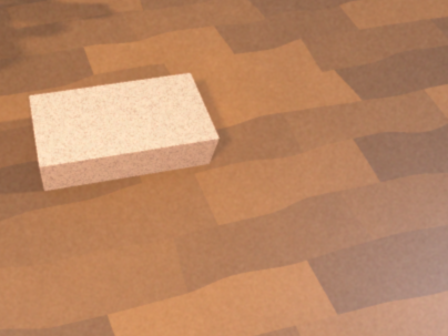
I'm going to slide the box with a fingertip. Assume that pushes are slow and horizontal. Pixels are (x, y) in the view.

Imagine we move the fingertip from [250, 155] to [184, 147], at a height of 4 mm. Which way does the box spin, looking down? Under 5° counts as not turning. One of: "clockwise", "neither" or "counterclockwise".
neither

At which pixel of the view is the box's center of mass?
[119, 130]

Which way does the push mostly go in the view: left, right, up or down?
left
